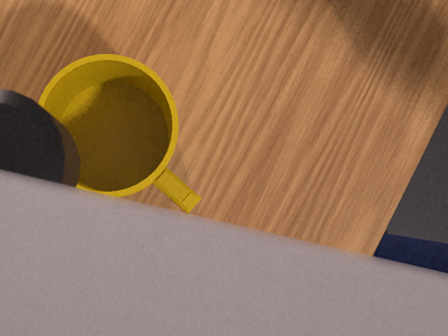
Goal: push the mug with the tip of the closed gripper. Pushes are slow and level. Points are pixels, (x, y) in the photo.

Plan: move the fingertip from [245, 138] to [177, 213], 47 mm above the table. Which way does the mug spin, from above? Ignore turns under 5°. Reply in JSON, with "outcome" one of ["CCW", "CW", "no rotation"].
{"outcome": "CW"}
